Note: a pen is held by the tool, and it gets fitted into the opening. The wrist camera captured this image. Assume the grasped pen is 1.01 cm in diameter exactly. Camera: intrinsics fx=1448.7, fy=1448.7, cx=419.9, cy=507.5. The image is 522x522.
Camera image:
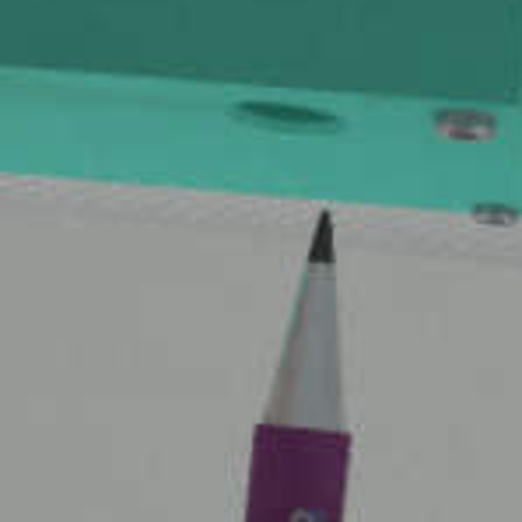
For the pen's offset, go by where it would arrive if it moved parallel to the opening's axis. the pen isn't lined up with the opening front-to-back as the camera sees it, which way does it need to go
back, away from the camera
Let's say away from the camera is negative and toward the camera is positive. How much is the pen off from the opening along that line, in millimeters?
+2 mm
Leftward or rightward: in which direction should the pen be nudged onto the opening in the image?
Leftward
